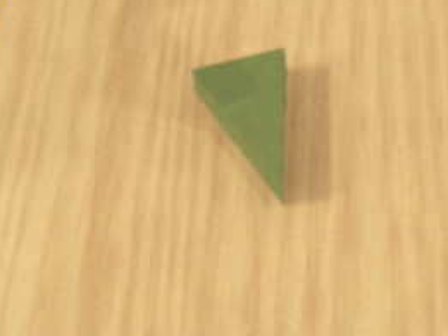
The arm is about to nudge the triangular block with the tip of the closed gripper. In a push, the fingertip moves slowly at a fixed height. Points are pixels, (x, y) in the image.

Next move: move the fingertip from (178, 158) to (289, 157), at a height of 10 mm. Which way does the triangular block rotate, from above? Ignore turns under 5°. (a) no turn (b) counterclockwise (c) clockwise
b
